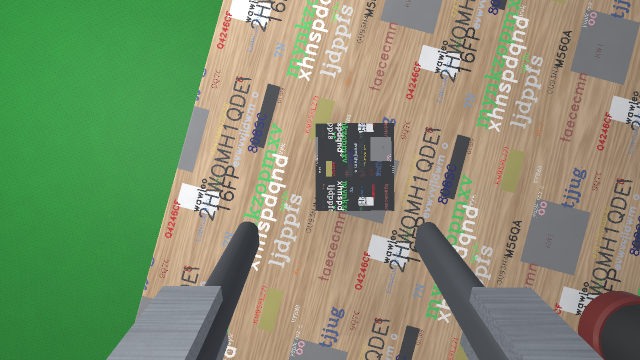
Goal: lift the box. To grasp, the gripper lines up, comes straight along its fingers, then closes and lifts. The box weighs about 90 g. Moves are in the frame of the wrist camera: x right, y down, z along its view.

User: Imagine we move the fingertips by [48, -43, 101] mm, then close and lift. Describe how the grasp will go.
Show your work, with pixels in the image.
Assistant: Open fingertips: [330, 171] and [428, 171]
Their height above the table: 43 mm
Way in: a finger hits the box at [324, 189].
Answer: A finger hits the box on the way in.
